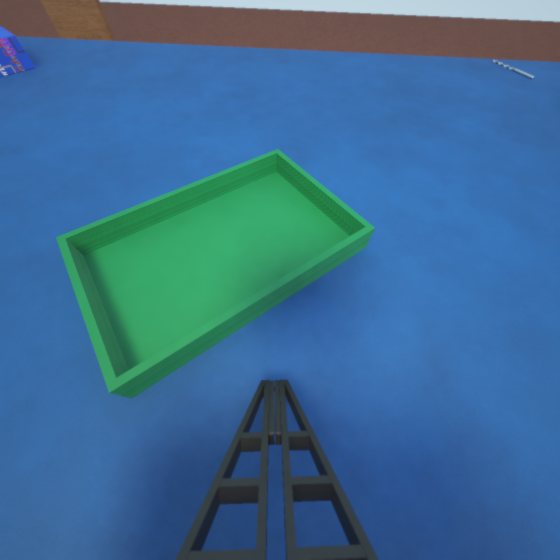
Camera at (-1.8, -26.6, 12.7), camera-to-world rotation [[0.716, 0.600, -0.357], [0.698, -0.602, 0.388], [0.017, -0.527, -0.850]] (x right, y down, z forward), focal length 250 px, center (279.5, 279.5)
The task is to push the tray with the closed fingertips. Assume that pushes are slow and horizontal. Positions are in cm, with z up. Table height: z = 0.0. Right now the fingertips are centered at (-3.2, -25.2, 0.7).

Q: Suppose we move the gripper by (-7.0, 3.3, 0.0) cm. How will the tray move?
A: It slides along with almost no turn.
